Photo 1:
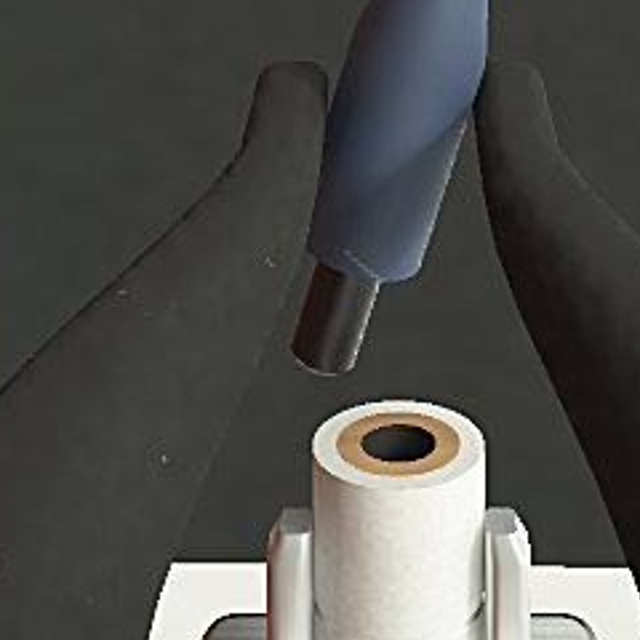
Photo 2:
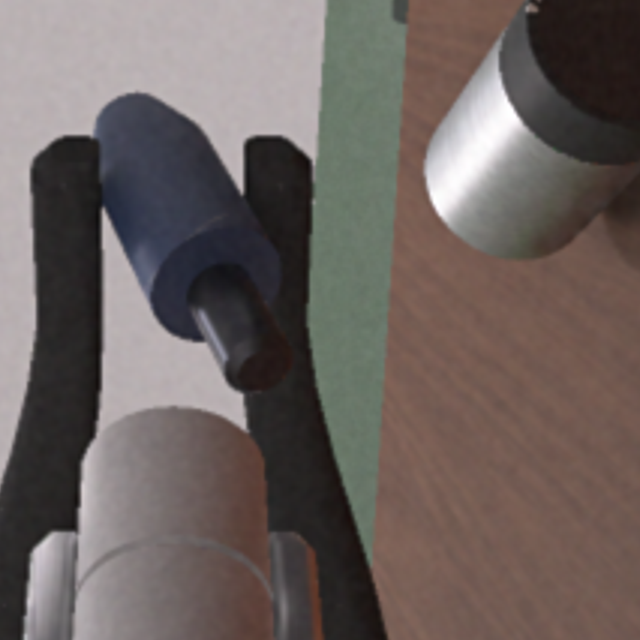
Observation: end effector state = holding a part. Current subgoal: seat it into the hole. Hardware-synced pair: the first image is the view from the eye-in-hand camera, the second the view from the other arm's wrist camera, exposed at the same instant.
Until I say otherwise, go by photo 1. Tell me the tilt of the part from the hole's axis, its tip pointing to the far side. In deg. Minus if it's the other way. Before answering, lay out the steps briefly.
If it were straight, the part would be seen about 64° from end-on
It's seen about 60° from end-on
Its back end leans 64 - 60 = 4° to the near side, so its tip points to the far side
Answer: 4
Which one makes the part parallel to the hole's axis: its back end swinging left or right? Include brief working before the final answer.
Tip at (319, 362)
30 mm back along its center line: (423, 32)
If it were straight, that would be at (318, 9)
The difference has a component of 105.6 px right
At about 12.31 px/mm, that's 105.6 / 12.31 = 8.6 mm
Its back end leans asin(8.6 / 30) = 17° that way, so its tip points left
Answer: Left
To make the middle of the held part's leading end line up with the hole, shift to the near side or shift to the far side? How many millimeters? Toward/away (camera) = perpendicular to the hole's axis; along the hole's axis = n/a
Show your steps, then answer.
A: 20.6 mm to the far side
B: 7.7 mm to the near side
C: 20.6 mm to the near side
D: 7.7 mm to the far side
Photo 1: tip at (319, 362), hole at (398, 443)
Photo 2: tip at (262, 371), hole at (173, 473)
Let g be the gap along the axis, d the offset away from photo 1's camera, and s the offset to the right in photo 1
s ≈ -6.4 mm
In photo 1 it looks 6.2 mm out along the axis: 0.88 g + 0.48 d + 0.01 s = 6.2
In photo 2 it looks 7.3 mm out along the axis: 0.72 g + 0.69 d + 0.02 s = 7.3
Solving: g = 2.9 mm, d = 7.7 mm
Answer: B
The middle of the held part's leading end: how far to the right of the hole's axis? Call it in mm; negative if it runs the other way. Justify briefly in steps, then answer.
Tip at (319, 362), hole at (398, 443)
Gap along the axis ≈ 3.1 mm
Pushed straight in, it lands at (319, 398)
Its miss has a component of 78.5 px left
Scale that way ≈ 12.29 px/mm
Offset = 78.5 / 12.29 = 6.4 mm
Answer: -6.4
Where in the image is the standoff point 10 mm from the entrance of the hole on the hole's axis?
(398, 321)
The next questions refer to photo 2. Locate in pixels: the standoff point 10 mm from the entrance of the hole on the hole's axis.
(173, 378)
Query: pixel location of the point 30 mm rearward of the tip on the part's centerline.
(150, 161)
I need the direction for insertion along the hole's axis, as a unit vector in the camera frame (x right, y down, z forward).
[0.00, 0.50, -0.86]
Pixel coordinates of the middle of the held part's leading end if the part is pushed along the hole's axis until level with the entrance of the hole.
(264, 401)
